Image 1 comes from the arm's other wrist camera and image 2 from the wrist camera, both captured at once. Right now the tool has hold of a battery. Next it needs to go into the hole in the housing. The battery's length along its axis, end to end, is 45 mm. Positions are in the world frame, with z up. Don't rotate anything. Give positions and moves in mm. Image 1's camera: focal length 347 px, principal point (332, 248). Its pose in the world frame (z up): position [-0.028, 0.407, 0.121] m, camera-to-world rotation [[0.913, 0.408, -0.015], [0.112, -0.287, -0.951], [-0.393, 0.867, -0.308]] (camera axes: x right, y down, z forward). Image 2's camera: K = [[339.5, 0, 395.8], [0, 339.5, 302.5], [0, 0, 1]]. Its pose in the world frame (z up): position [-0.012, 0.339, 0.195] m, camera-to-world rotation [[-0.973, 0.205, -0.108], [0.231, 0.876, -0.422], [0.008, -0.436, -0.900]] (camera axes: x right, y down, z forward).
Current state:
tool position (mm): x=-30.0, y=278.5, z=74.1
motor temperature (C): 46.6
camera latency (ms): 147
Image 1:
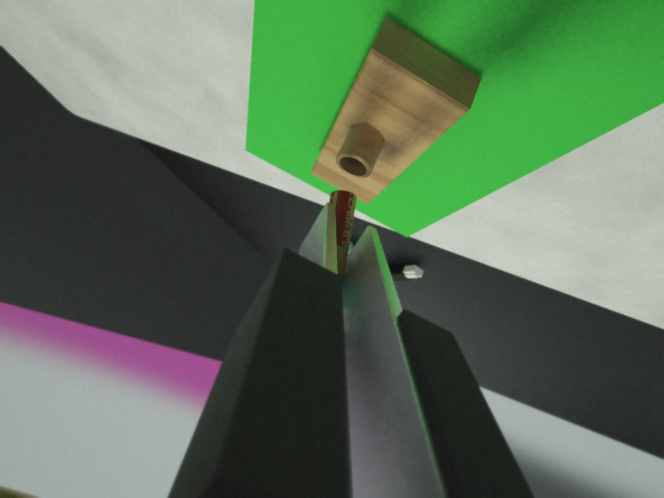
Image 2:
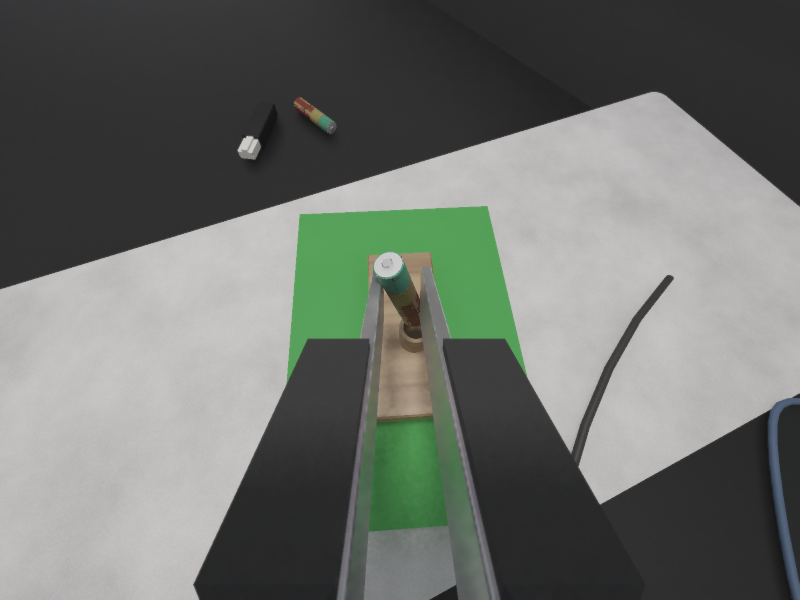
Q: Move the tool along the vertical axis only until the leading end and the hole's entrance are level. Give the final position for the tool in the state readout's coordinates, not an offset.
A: x=-30.0, y=278.5, z=60.9
